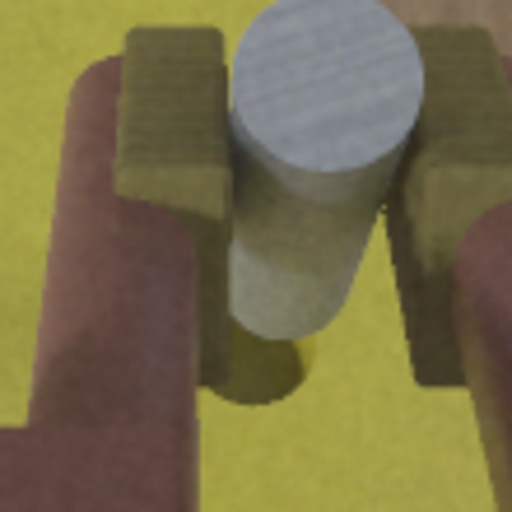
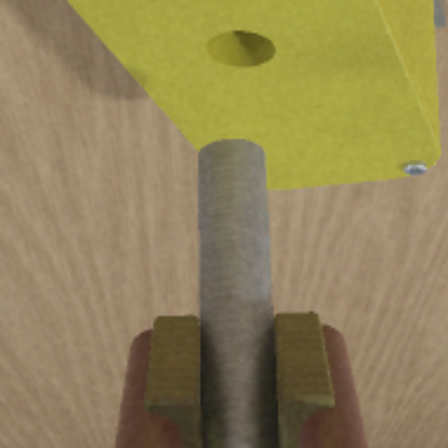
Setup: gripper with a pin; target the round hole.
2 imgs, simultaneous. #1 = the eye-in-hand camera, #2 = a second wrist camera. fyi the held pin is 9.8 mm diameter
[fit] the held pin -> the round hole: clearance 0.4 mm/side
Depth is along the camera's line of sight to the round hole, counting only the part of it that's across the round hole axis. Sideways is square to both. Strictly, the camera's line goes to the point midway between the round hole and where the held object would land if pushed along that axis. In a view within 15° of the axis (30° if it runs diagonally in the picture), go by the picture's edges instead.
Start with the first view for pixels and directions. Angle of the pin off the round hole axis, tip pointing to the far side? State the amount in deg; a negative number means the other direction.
5.4

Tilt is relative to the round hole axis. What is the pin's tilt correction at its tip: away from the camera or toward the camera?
The tip needs 5.4° toward the camera.

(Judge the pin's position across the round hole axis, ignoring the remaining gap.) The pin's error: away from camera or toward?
Away from the camera.

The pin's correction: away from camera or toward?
Toward the camera.
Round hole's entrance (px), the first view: (251, 342)
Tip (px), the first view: (284, 275)
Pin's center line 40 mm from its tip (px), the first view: (317, 126)
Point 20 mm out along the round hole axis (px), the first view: (279, 274)
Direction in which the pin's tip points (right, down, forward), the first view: [0.00, 0.25, 0.97]
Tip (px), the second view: (231, 155)
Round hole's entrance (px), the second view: (240, 49)
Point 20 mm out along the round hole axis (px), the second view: (234, 168)
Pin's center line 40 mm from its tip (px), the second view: (240, 432)
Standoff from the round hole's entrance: 0.0176 m
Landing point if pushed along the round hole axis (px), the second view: (236, 51)
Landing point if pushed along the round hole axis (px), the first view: (258, 334)
